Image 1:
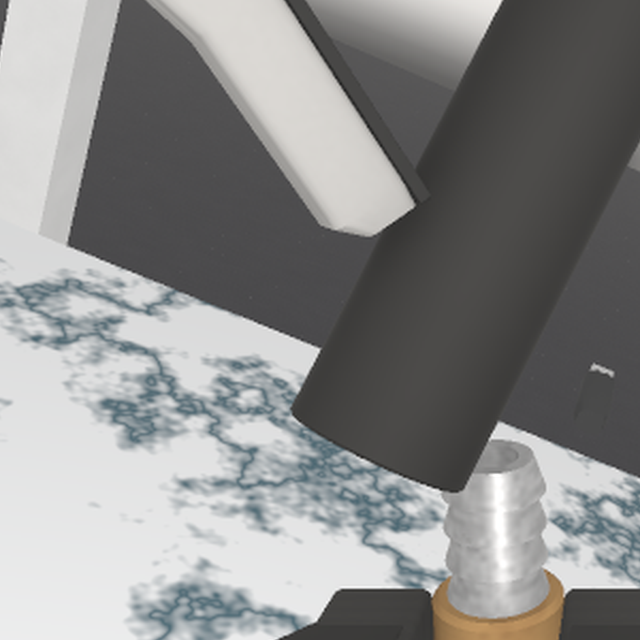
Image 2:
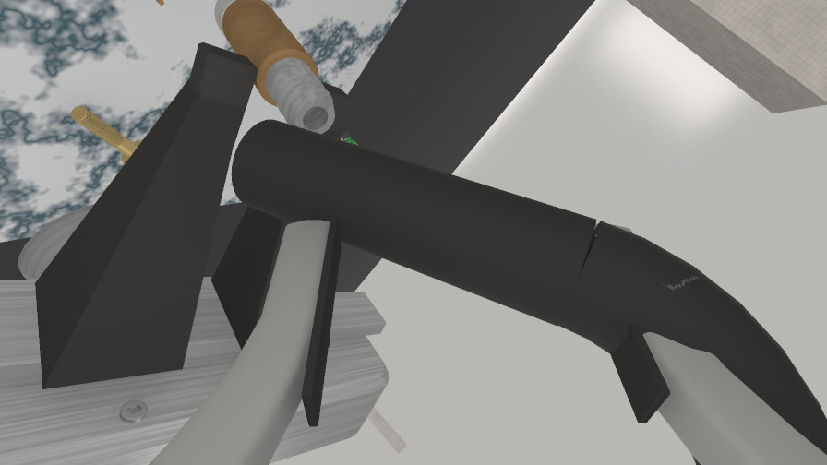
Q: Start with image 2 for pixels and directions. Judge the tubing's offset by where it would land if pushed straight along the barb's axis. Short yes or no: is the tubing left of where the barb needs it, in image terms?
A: Yes
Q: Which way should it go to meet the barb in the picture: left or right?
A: Right
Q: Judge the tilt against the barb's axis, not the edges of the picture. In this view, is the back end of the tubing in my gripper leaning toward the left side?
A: No
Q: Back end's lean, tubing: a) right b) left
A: a
